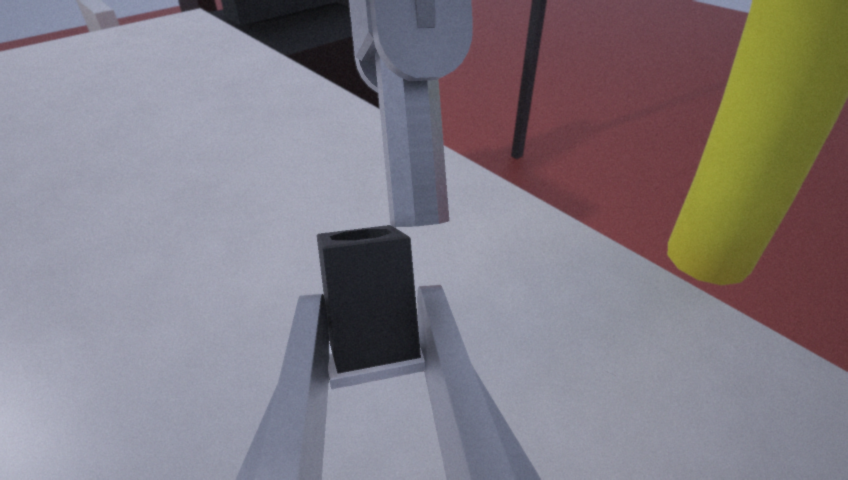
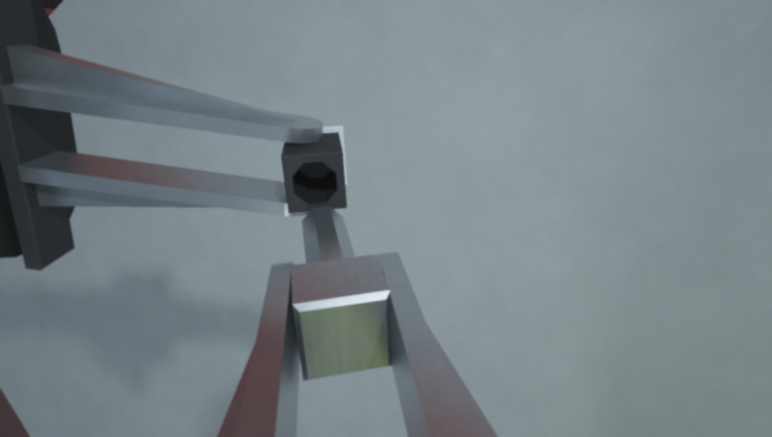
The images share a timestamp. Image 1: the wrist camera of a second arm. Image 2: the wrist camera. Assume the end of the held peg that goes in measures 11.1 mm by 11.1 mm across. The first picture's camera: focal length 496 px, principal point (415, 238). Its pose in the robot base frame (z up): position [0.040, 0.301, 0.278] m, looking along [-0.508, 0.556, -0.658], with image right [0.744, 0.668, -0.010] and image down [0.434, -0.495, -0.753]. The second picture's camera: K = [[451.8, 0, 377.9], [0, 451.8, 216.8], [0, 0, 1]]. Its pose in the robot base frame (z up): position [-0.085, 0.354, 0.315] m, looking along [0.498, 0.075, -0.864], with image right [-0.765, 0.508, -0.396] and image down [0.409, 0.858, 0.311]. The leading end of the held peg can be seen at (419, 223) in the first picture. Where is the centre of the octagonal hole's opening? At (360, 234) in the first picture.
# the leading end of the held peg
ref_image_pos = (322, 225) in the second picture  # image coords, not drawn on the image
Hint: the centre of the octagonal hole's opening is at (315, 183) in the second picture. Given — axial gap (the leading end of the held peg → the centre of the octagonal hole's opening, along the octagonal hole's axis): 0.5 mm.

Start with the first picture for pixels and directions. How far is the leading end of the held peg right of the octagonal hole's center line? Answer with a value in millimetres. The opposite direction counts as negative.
12

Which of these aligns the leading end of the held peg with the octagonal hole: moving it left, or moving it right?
left

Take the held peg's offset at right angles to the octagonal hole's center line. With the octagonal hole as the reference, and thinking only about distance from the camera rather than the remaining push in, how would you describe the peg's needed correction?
Closer to the camera

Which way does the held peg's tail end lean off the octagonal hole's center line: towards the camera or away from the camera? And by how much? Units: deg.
away, 4°

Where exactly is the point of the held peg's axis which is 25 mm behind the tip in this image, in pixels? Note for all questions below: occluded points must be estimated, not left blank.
(408, 95)

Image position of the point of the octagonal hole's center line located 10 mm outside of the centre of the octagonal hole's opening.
(355, 182)

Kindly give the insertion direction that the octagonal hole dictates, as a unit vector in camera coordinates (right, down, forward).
[0.08, 0.98, 0.18]

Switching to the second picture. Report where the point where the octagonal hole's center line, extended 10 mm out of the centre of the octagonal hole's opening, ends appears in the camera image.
(315, 196)

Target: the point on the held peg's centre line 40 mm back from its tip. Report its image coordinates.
(340, 310)

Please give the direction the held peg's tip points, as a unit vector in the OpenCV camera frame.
[-0.19, -0.39, 0.90]

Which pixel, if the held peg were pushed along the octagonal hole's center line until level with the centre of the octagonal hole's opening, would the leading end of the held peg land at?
(322, 225)

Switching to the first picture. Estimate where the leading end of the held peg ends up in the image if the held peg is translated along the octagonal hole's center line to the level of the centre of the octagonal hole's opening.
(419, 226)
